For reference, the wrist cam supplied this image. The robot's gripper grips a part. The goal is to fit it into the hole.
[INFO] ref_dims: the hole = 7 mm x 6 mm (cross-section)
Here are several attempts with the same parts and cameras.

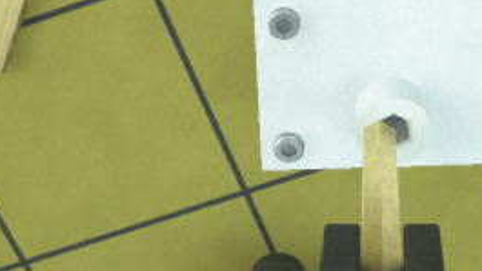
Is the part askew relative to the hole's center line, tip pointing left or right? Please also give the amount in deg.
2° right

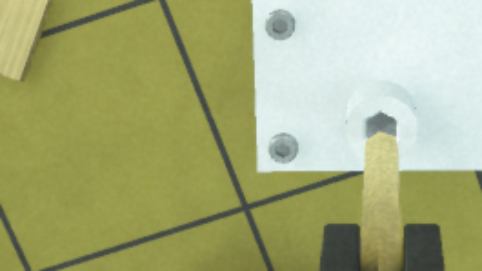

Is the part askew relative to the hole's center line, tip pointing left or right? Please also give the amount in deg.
1° right

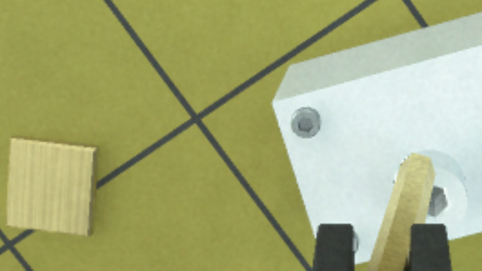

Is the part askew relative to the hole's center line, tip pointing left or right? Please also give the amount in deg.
7° right

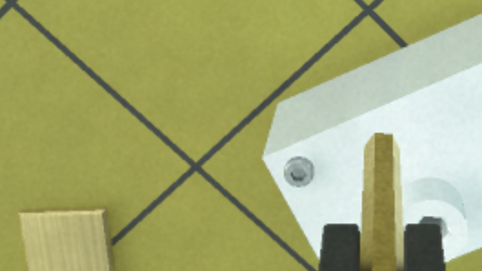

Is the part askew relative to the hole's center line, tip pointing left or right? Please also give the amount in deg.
0°

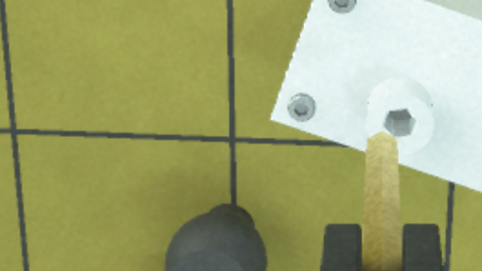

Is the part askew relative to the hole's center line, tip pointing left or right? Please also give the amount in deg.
1° left

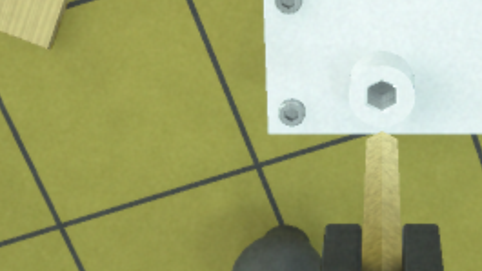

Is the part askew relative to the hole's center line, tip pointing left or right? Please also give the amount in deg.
0°

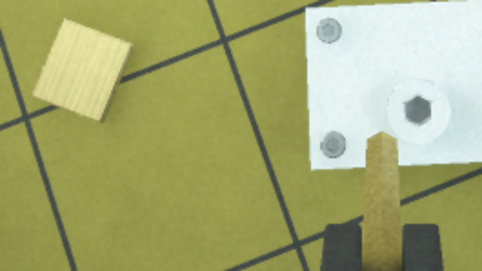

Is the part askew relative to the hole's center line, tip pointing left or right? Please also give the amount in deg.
1° left

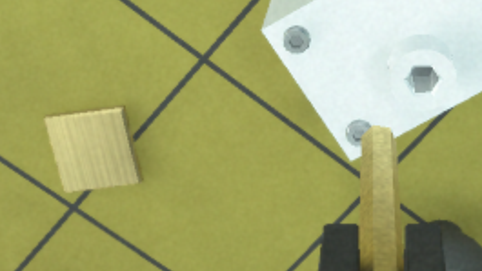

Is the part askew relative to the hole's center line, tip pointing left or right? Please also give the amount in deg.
1° right
